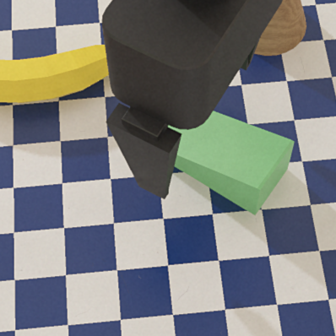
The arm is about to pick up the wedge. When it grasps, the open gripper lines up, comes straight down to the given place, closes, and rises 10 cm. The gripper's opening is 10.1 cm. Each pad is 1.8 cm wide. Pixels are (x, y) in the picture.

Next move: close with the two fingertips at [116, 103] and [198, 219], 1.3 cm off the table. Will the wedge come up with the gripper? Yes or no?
No
